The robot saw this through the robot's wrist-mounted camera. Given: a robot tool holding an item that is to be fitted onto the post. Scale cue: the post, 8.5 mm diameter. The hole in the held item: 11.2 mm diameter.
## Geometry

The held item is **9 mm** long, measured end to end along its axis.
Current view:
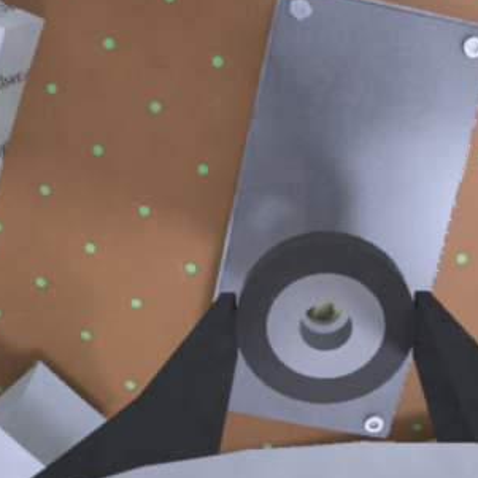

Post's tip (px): [323, 312]
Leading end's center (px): [324, 310]
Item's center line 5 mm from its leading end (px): [325, 319]
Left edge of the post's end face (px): [313, 312]
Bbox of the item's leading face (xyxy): [238, 230, 409, 384]
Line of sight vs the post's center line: 24 degrees
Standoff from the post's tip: 3 mm
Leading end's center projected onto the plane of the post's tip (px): [324, 305]
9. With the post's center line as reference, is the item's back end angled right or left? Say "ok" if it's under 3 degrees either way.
ok
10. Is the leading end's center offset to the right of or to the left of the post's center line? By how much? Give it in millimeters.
0 mm
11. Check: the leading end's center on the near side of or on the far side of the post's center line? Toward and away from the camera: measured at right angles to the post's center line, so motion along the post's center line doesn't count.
Near side
